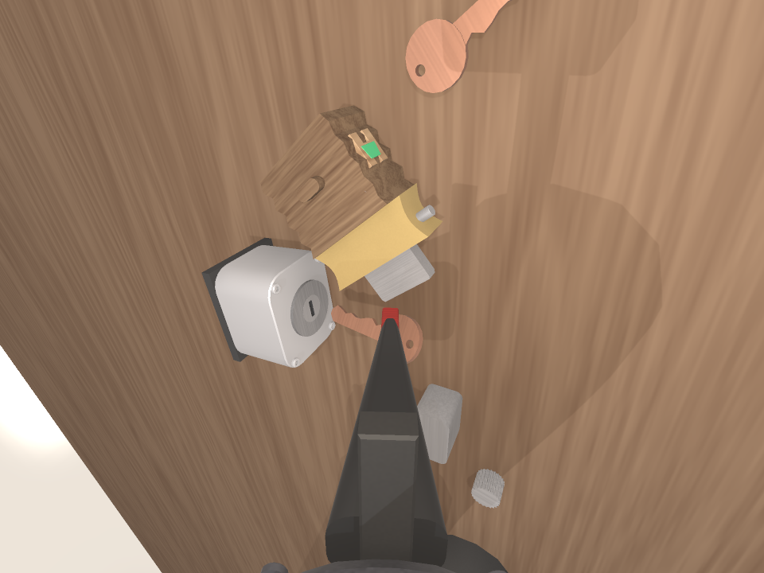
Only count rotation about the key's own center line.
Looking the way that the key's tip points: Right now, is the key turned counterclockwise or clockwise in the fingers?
Clockwise
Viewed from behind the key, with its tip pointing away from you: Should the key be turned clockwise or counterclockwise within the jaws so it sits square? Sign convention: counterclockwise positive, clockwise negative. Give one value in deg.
27
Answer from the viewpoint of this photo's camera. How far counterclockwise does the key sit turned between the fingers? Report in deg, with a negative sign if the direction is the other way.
-27
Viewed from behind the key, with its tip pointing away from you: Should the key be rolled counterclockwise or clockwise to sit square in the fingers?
Counterclockwise
